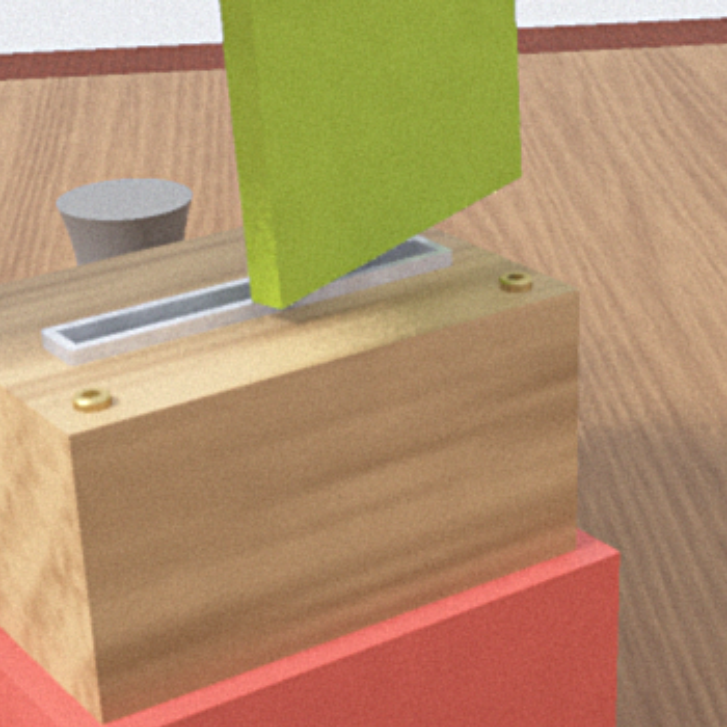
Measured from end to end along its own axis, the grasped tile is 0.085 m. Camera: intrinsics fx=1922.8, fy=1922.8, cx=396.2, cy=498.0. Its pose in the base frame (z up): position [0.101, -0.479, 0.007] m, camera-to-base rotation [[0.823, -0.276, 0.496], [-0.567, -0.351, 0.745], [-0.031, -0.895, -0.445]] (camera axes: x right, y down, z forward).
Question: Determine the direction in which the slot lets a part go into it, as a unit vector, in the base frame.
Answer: [0.00, 0.00, -1.00]
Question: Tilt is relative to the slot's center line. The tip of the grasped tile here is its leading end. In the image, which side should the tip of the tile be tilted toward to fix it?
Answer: Left
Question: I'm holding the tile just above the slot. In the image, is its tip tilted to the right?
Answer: Yes
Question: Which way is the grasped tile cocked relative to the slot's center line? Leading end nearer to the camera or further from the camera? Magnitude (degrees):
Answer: 3° further
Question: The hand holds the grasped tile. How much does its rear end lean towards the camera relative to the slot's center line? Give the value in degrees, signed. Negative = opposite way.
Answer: 3
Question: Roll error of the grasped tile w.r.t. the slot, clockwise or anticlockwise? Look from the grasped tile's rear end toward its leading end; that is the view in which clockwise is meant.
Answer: anticlockwise
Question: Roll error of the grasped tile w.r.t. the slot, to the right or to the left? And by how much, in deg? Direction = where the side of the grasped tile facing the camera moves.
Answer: 18° right
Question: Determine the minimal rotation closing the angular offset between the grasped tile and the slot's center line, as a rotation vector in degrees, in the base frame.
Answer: [-1, 3, 0]
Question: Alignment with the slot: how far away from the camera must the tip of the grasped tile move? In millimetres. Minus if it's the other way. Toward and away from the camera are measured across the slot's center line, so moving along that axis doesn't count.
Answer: -11.6
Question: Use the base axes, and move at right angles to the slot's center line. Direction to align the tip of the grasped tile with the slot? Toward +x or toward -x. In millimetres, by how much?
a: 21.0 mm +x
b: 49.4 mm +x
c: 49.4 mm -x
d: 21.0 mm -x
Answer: d
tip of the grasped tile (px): (395, 236)
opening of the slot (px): (255, 288)
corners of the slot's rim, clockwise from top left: (55, 331), (414, 239), (439, 250), (75, 344)
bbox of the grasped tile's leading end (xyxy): [251, 172, 522, 310]
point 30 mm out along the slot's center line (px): (239, 39)
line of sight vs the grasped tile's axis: 69°
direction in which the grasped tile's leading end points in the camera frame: [0.07, 0.87, 0.49]
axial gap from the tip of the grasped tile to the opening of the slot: 1.8 mm
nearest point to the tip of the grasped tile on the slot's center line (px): (254, 274)
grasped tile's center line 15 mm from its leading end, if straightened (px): (391, 119)
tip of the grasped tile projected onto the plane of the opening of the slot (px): (396, 250)
